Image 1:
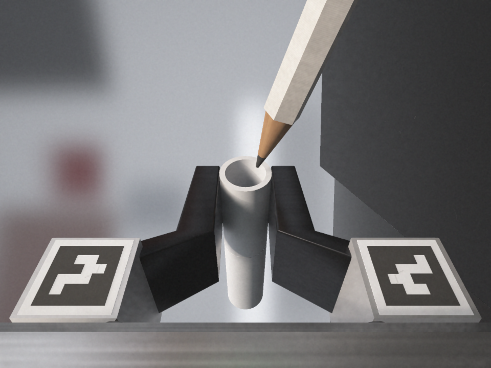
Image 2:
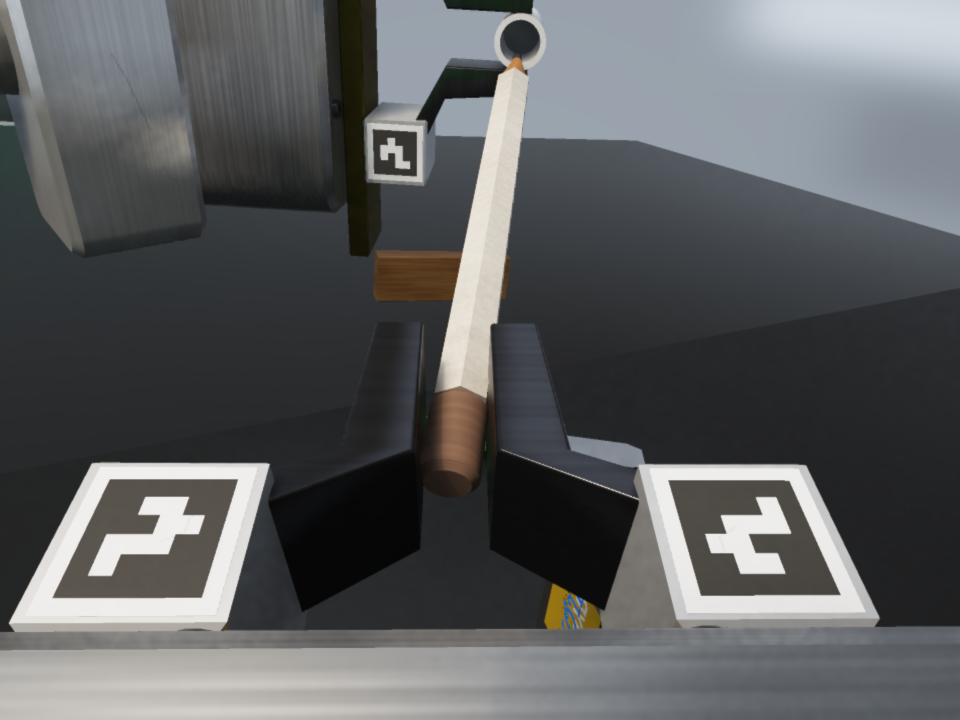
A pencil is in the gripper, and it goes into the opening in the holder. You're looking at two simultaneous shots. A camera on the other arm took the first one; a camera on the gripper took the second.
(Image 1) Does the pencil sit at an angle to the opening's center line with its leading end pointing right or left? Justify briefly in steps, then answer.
Leading end at [257, 166]
30 mm back along its center line: [308, 54]
If it were straight, that would be at [261, 45]
The difference has a component of 47.6 px right
At about 5.38 px/mm, that's 47.6 / 5.38 = 8.8 mm
Its tail end leans asin(8.8 / 30) = 17° that way, so its leading end points left
Final answer: left

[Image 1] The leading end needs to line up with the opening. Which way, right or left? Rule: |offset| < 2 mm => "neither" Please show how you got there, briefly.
Leading end at [257, 166], opening at [245, 172]
Gap along the axis ≈ 2.2 mm
Pushed straight in, it lands at [257, 173]
Its miss has a component of 11.6 px right
Scale that way ≈ 3.97 px/mm
Offset = 11.6 / 3.97 = 2.9 mm
Final answer: left

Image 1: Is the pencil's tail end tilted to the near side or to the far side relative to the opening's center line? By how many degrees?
near side, 1°
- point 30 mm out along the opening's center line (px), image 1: [245, 56]
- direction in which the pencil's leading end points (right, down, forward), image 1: [-0.29, 0.67, 0.69]
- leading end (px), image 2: [518, 55]
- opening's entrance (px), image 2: [520, 42]
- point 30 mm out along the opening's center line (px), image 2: [517, 54]
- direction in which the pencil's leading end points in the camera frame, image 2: [0.11, -0.73, 0.68]
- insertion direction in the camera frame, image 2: [0.07, -0.50, 0.86]
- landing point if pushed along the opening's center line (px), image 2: [518, 54]
